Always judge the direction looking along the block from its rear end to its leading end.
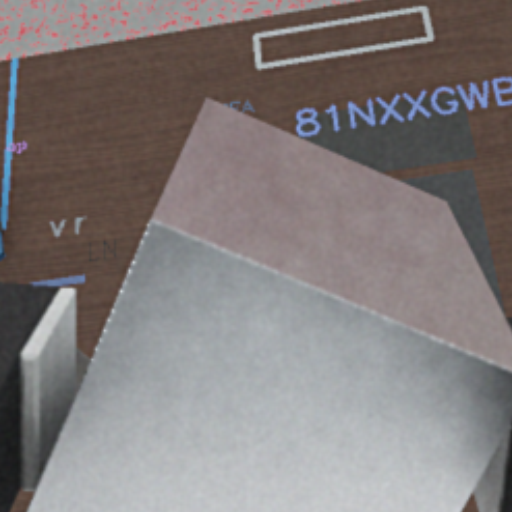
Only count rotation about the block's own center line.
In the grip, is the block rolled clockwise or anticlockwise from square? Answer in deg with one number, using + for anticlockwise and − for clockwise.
-20

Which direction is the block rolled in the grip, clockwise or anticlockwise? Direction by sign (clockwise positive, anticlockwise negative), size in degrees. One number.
20
